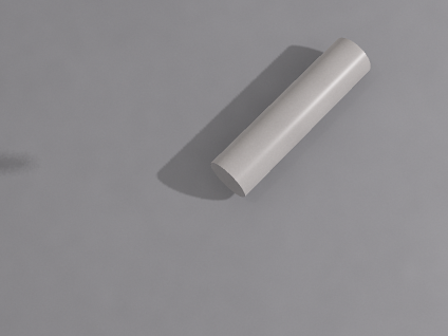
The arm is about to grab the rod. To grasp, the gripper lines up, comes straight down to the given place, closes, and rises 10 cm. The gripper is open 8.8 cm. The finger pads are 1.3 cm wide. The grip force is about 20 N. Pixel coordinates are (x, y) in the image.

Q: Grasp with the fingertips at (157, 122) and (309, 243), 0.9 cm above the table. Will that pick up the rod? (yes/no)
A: yes
